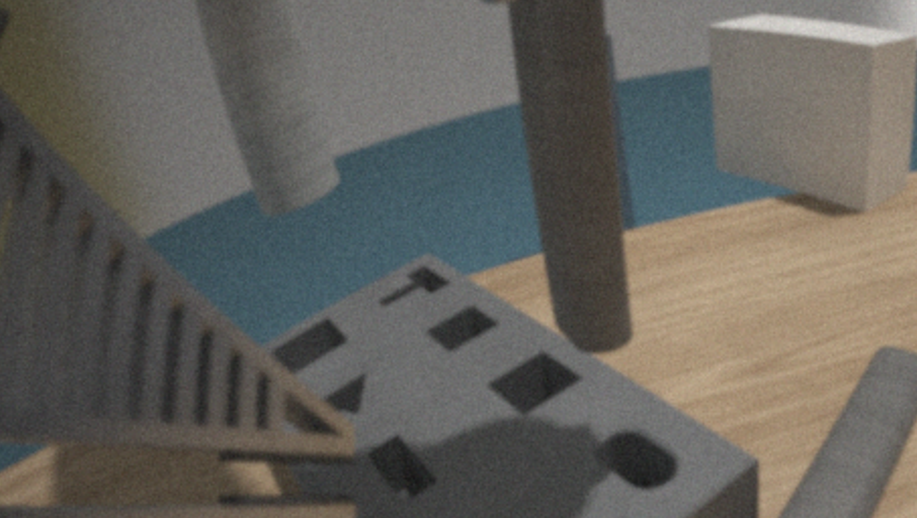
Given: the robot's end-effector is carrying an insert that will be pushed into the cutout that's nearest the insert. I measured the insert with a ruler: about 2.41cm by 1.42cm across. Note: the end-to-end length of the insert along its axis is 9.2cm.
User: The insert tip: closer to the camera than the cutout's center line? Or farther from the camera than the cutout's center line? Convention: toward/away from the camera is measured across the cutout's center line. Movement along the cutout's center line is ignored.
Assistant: Farther
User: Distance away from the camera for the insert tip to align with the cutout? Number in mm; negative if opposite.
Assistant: -7.8
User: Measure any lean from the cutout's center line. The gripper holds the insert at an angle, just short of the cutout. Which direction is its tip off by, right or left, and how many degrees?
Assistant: Left, 2.6 degrees
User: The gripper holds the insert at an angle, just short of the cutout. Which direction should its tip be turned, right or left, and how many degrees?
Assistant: Right, 2.6 degrees
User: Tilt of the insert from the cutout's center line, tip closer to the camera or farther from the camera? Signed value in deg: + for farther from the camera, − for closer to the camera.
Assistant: -1.4
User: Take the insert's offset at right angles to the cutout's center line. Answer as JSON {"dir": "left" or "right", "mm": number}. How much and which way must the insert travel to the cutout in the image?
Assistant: {"dir": "right", "mm": 4.4}
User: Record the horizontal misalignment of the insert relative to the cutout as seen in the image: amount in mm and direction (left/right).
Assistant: 4.4 mm left
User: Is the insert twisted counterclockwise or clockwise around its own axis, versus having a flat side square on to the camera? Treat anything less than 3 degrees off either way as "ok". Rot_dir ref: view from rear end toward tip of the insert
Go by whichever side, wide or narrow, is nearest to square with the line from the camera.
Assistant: Counterclockwise
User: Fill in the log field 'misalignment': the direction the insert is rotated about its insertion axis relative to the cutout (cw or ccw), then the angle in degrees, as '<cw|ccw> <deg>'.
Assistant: cw 11.3
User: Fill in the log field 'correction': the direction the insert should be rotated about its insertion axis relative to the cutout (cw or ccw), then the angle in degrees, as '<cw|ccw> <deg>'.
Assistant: ccw 11.3
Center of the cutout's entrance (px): (636, 456)
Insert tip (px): (592, 327)
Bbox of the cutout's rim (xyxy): [597, 429, 676, 486]
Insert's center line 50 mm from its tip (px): (566, 118)
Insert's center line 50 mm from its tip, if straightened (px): (555, 122)
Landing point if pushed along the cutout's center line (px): (616, 440)
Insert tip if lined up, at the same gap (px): (615, 341)
